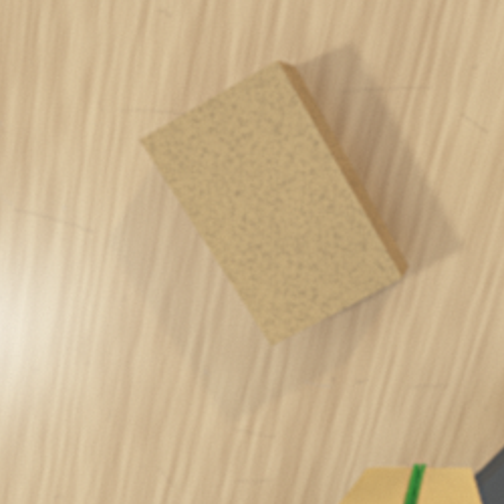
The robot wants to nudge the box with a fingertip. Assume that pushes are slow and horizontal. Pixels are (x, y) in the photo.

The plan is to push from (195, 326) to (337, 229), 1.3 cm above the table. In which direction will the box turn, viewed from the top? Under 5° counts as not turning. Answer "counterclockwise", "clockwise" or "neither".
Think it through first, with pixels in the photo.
In the photo, it goes mostly right.
The center of mass is at (283, 207).
The push's line passes below the center of mass.
Pushing right, below the center of mass, turns it counterclockwise.
Answer: counterclockwise
